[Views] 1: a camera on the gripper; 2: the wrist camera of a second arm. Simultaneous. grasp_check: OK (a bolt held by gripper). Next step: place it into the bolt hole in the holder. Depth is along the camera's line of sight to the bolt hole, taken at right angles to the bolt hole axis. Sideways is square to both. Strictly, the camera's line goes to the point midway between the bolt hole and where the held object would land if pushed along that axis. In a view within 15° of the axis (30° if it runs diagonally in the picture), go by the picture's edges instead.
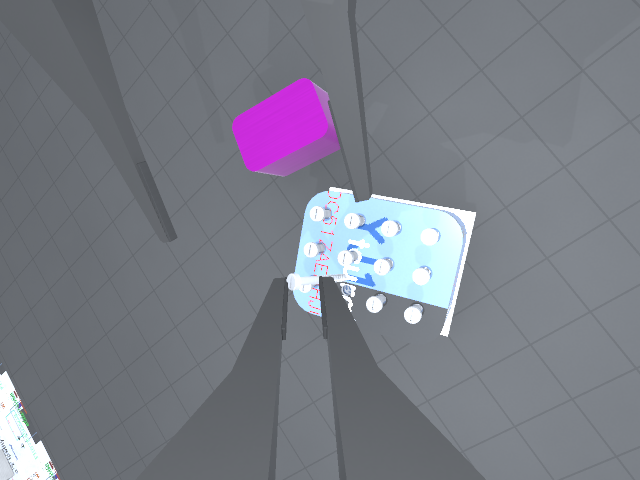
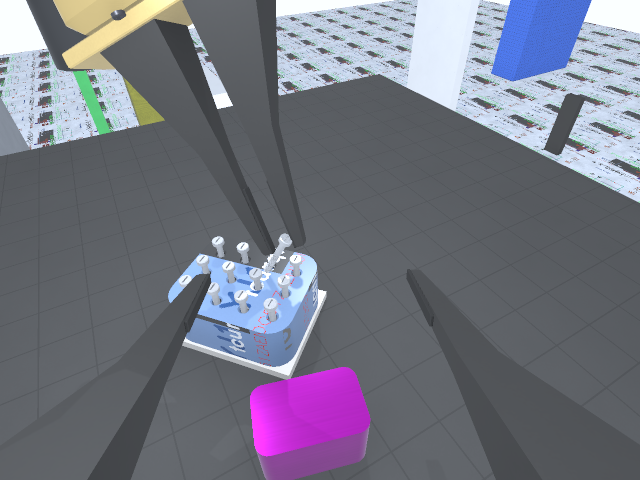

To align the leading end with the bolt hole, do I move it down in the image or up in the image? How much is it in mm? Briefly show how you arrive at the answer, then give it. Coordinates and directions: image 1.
Leading end at [344, 277], bolt hole at [345, 290]
Gap along the axis ≈ 2.2 mm
Pushed straight in, it lands at [346, 276]
Its miss has a component of 12.2 px up in the image
Scale that way ≈ 2.64 px/mm
Offset = 12.2 / 2.64 = 4.6 mm
So: 4.6 mm down
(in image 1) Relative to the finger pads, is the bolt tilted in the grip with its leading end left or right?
right
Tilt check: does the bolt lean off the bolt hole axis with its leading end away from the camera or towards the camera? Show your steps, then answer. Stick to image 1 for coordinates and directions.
Leading end at [344, 277]
20 mm back along its center line: [302, 281]
If it were straight, that would be at [324, 286]
The difference has a component of 20.4 px away from the camera
At about 2.68 px/mm, that's 20.4 / 2.68 = 7.6 mm
Its tail end leans asin(7.6 / 20) = 22° that way, so its leading end points towards the camera
So: towards
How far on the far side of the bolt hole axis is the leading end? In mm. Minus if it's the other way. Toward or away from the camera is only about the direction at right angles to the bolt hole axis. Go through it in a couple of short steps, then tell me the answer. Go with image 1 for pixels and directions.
Image 1: leading end at [344, 277], bolt hole at [345, 290]
Image 2: leading end at [267, 270], bolt hole at [270, 265]
Let g be the gap along the axis, d the offset away from image 1's camera, and s the offset downward in image 1
s ≈ -4.6 mm
In image 1 it looks -1.8 mm out along the axis: 0.36 g + 0.93 d + 0.04 s = -1.8
In image 2 it looks -1.9 mm out along the axis: 0.71 g + 0.1 d + 0.69 s = -1.9
Solving: g = 2.2 mm, d = -2.6 mm
So: -2.6
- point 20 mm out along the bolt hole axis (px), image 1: [326, 300]
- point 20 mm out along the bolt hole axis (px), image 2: [266, 234]
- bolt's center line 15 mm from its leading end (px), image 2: [278, 252]
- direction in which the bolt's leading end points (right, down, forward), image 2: [-0.43, 0.60, 0.68]
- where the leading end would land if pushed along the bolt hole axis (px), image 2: [267, 273]
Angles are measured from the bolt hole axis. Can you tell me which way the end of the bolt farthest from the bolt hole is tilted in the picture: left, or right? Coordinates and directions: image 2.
Right
